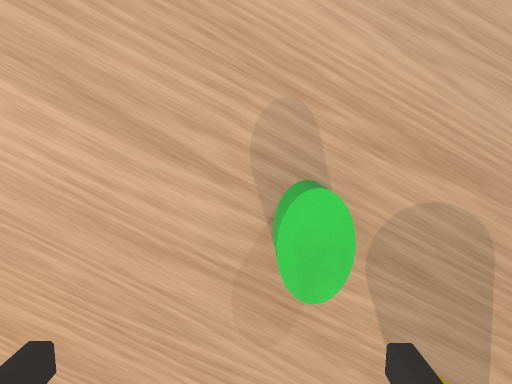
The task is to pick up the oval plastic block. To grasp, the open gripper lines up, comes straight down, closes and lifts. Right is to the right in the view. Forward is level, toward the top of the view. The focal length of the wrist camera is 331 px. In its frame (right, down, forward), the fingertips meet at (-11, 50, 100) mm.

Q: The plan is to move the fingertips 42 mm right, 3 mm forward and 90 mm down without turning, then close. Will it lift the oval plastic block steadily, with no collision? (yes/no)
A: yes

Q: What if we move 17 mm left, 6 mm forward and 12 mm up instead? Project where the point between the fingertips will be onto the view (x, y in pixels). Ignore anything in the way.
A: (152, 365)

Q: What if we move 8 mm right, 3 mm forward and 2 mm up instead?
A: (248, 353)

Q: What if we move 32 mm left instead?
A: (113, 358)

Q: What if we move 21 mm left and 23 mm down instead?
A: (170, 317)
